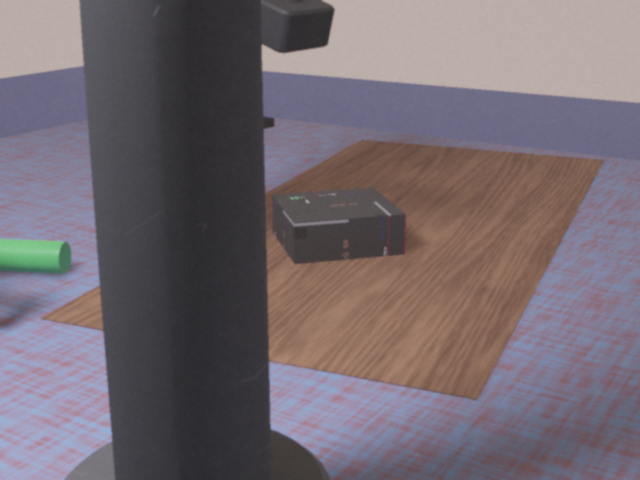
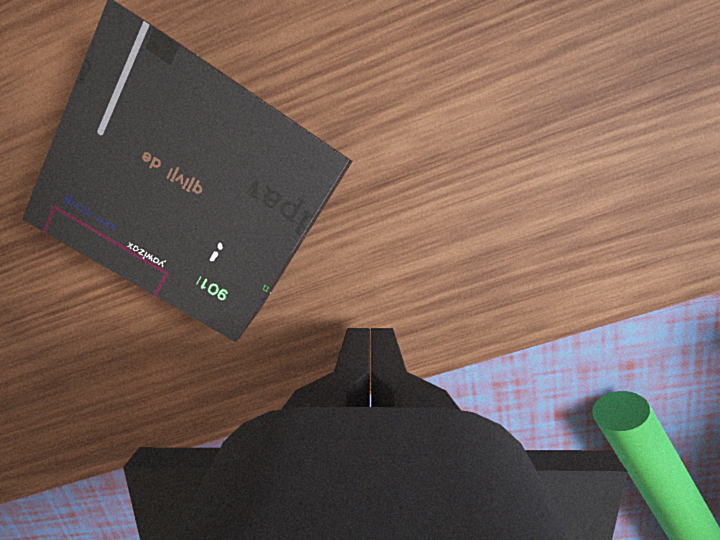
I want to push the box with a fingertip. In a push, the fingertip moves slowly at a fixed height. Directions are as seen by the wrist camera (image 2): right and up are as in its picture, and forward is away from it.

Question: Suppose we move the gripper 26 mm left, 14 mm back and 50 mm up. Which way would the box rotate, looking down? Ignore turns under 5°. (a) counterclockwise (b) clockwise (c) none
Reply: a

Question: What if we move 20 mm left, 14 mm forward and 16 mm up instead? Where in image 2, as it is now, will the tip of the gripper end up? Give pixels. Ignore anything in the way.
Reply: (316, 308)
